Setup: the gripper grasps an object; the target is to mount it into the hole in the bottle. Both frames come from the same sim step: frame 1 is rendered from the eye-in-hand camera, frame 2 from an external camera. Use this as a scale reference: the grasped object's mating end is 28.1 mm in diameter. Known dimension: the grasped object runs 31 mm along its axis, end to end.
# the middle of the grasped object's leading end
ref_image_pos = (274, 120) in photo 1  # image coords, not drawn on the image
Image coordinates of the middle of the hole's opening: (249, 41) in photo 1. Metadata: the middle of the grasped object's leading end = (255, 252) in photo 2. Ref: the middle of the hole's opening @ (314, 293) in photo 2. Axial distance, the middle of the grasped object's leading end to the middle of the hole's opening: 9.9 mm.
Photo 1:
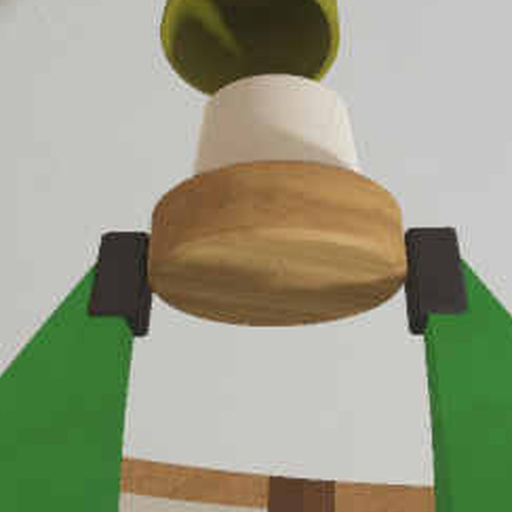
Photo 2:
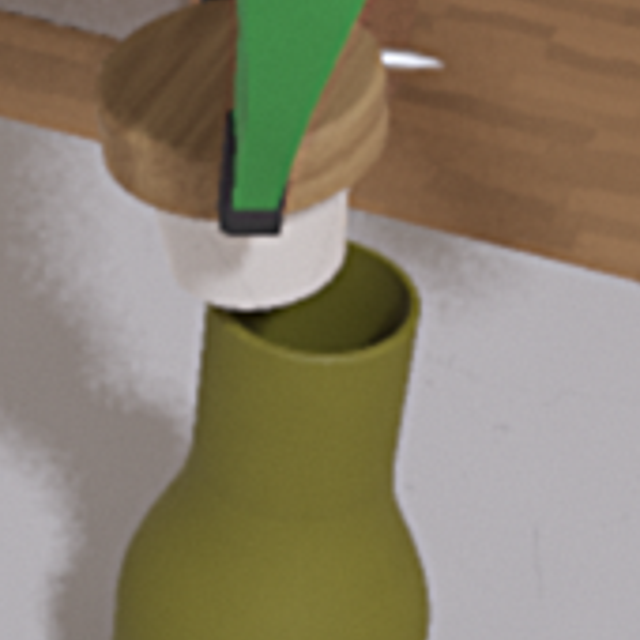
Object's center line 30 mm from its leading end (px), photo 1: (277, 283)
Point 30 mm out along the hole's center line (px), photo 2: (337, 120)
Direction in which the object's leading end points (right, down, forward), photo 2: [0.15, 0.77, 0.62]
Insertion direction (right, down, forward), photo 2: [-0.03, 0.80, 0.60]
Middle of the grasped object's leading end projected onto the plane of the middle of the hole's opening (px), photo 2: (249, 307)
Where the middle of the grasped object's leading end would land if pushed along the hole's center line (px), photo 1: (275, 82)
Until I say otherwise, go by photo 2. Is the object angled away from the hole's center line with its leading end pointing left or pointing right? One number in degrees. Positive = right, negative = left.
10
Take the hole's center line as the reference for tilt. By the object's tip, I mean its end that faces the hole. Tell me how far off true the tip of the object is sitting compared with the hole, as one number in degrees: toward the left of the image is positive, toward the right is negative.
-10°
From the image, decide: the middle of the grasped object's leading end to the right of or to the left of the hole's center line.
Left
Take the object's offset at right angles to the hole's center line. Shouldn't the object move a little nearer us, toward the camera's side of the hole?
No
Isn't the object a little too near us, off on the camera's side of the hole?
Yes
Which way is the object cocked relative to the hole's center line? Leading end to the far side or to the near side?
Far side
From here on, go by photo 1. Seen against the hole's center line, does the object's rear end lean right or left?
Right
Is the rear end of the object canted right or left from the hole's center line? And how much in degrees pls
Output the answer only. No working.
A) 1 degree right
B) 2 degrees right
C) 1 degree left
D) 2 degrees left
B
